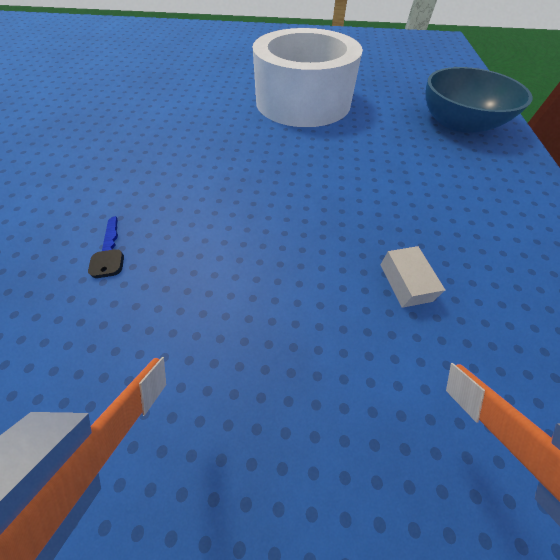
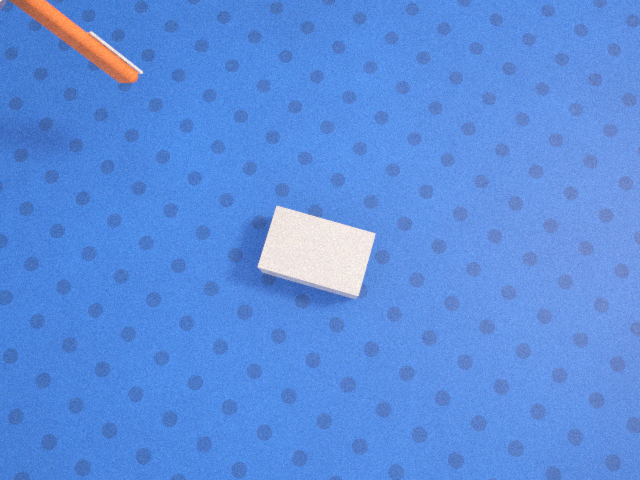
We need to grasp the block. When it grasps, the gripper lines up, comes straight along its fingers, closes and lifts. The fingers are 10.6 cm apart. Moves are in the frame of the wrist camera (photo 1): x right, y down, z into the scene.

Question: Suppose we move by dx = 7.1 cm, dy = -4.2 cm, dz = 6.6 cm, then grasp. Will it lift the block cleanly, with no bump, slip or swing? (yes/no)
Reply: yes

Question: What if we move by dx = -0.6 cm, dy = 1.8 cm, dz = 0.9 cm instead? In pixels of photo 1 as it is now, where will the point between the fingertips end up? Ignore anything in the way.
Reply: [288, 409]

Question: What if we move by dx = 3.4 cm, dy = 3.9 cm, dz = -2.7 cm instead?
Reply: [442, 552]
